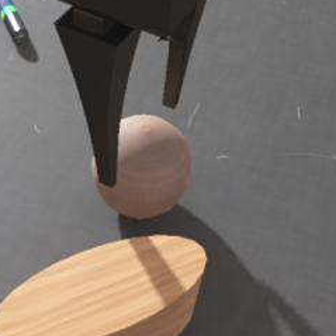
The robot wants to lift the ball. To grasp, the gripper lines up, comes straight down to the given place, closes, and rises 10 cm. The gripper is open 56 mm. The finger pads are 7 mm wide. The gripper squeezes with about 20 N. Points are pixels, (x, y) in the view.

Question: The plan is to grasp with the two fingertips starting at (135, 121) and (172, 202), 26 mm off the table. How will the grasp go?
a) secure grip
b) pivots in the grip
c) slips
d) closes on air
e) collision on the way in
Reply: a
